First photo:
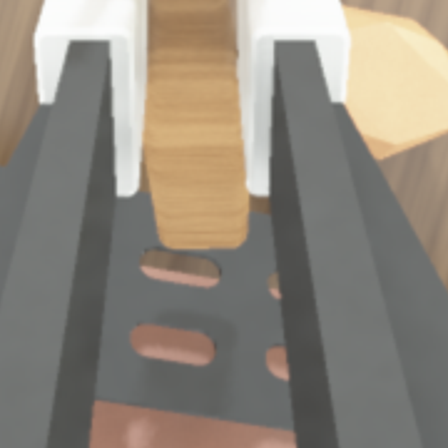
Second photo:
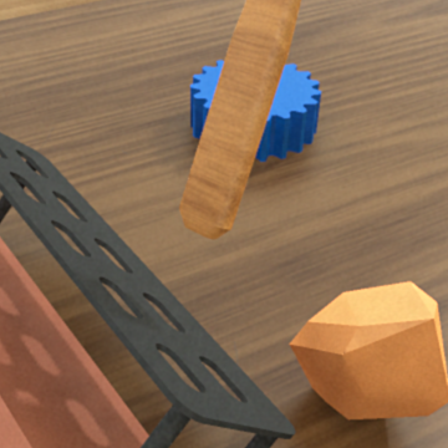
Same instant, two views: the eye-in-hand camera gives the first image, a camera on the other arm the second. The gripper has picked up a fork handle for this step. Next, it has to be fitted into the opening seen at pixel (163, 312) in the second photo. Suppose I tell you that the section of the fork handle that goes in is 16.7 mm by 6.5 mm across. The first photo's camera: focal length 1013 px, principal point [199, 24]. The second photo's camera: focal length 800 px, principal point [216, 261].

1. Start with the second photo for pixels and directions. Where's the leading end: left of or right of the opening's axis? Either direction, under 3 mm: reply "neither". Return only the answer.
left

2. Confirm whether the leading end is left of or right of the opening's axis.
left

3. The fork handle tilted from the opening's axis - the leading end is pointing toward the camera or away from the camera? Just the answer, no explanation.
away

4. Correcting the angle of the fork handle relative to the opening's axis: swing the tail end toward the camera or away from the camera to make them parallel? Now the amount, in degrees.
3° away

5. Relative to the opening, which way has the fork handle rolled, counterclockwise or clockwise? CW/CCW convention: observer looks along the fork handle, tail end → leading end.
counterclockwise

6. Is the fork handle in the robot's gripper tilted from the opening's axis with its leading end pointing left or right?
right

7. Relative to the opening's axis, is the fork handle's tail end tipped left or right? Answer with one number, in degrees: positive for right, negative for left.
-18

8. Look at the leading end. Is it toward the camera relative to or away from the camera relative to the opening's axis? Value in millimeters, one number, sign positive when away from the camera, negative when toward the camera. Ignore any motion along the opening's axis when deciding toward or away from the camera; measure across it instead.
-5.9

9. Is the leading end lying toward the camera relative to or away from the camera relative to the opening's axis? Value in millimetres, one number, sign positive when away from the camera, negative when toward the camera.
-5.9
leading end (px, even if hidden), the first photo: [203, 238]
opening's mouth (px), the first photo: [180, 266]
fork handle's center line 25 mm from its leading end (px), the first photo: [200, 191]
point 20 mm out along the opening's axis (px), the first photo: [200, 216]
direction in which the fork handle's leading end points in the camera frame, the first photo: [0.02, 0.50, 0.87]
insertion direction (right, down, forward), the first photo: [-0.21, 0.67, 0.71]
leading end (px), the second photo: [200, 232]
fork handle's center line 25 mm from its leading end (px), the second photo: [229, 140]
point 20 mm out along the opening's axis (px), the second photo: [207, 254]
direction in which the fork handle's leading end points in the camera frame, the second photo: [-0.30, 0.93, 0.22]
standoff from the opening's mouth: 24.5 mm
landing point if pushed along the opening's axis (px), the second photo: [146, 306]
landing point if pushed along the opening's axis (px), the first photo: [178, 298]

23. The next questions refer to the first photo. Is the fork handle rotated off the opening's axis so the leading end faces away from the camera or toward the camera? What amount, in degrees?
17° away

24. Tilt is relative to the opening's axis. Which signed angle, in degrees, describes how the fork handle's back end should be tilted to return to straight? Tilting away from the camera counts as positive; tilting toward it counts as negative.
+17°

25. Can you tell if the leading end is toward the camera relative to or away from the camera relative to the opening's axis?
toward
